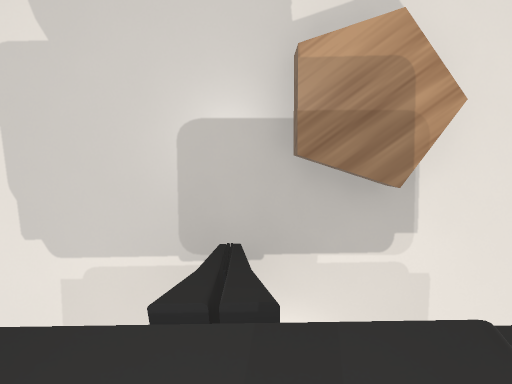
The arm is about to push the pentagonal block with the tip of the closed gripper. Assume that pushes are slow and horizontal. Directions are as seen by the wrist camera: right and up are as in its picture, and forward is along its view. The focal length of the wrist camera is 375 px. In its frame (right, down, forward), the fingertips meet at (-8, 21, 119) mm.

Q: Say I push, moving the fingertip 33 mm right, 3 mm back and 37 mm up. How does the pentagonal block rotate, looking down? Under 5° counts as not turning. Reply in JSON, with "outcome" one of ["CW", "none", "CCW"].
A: {"outcome": "none"}

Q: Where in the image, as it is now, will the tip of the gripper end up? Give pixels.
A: (336, 138)

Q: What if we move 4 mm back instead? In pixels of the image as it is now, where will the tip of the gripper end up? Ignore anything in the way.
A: (230, 259)

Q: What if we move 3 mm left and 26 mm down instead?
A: (220, 339)
